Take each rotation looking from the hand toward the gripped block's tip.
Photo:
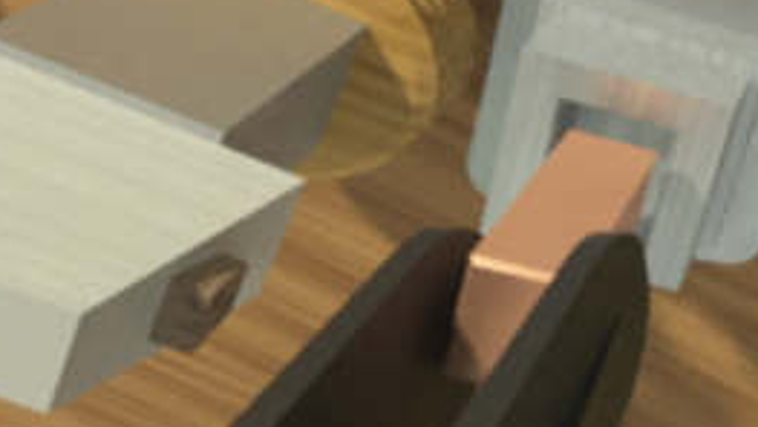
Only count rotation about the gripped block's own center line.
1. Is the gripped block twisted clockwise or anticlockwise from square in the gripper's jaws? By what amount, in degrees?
clockwise, 17 degrees

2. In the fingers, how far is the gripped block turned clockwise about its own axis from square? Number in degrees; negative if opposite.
+17
